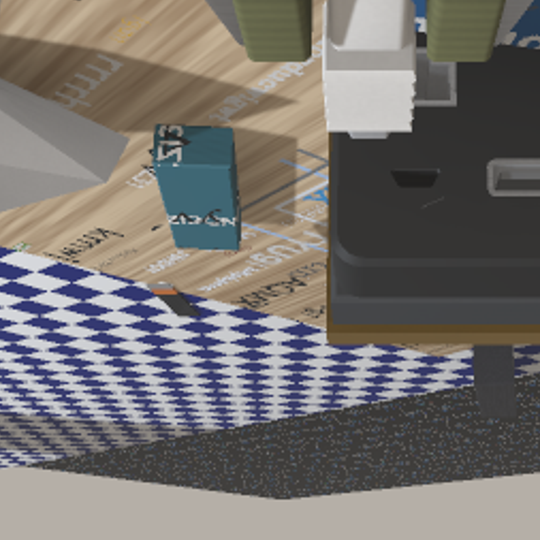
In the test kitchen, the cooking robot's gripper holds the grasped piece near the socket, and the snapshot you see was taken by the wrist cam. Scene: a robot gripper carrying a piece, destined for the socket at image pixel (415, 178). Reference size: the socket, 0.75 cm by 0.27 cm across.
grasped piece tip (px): (369, 131)
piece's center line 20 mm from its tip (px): (369, 54)
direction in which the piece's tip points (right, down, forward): [0.00, 0.30, 0.95]
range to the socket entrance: 15.5 cm
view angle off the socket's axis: 26°
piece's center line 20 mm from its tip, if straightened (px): (369, 54)
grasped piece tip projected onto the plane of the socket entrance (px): (369, 178)
